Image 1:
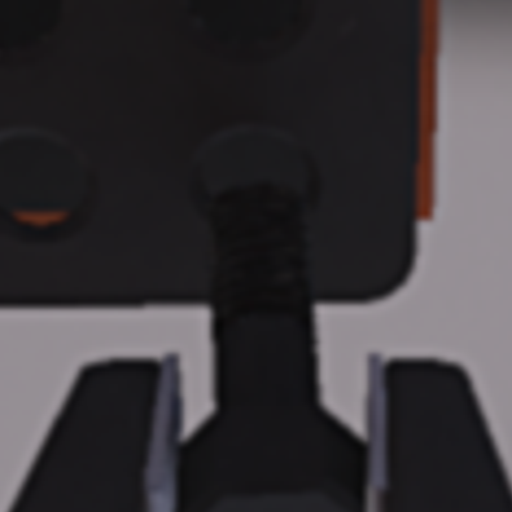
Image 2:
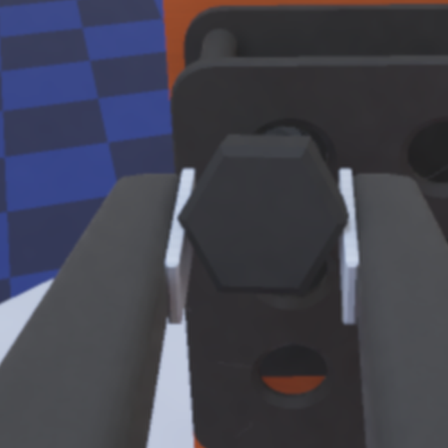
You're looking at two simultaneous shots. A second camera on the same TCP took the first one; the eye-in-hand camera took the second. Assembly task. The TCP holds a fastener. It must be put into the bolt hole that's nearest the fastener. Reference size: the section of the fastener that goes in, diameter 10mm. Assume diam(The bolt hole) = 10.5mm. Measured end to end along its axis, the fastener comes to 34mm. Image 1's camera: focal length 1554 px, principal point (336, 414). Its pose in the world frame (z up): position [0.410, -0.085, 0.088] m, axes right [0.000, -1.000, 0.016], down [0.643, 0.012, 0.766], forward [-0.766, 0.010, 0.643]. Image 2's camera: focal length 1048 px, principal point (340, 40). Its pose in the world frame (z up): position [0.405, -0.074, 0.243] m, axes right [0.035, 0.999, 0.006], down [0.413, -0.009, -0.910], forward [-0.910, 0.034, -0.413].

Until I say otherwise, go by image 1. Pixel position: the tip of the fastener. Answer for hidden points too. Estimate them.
(257, 210)

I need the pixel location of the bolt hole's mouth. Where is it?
(254, 184)

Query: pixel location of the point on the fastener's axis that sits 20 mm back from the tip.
(267, 391)

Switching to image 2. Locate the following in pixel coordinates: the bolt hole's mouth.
(289, 159)

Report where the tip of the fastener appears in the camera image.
(286, 161)

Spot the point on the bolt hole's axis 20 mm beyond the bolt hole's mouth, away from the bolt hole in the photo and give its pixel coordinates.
(288, 245)

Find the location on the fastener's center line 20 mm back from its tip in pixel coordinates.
(273, 193)

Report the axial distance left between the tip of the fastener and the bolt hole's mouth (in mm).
2.7 mm

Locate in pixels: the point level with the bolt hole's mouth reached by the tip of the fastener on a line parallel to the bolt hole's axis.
(286, 151)

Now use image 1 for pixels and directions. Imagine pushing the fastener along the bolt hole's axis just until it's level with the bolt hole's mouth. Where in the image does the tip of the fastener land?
(258, 195)

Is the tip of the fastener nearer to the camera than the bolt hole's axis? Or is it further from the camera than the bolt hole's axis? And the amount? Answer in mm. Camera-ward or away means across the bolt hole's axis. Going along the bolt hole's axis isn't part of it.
Further, 1.2 mm

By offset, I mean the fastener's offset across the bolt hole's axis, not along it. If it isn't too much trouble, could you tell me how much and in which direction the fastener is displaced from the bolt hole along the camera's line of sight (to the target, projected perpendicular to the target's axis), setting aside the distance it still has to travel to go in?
1.2 mm away from the camera

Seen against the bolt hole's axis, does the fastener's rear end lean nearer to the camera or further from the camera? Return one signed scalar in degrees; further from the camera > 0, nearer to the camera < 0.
20

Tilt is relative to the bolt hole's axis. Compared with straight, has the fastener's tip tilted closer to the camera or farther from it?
Closer to the camera.

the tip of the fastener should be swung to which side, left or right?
right

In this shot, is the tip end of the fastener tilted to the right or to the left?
It's tilted to the left.

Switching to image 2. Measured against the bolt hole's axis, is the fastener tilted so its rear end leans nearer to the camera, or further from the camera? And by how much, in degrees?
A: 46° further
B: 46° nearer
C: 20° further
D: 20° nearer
D

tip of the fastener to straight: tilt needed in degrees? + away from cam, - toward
-20°
